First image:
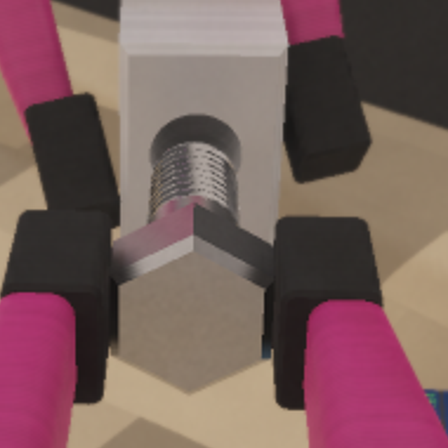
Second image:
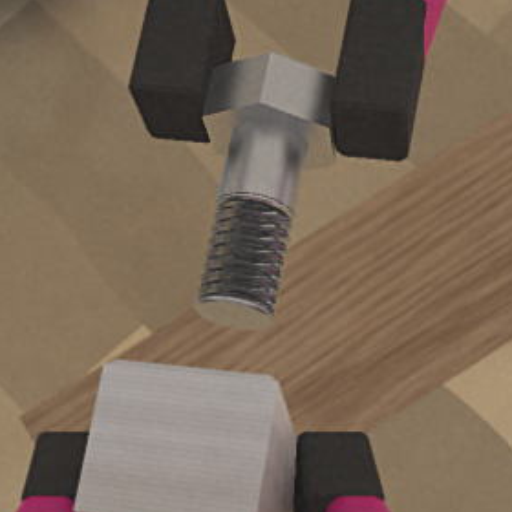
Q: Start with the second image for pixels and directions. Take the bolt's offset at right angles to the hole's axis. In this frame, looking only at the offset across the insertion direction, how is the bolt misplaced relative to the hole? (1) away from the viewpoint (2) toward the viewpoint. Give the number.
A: 2

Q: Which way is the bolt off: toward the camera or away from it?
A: Toward the camera, 2.7 mm.

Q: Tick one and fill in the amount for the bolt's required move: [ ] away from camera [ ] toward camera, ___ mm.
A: Away from camera, 2.7 mm

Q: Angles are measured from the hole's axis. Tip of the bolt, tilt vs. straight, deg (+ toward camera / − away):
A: -3°
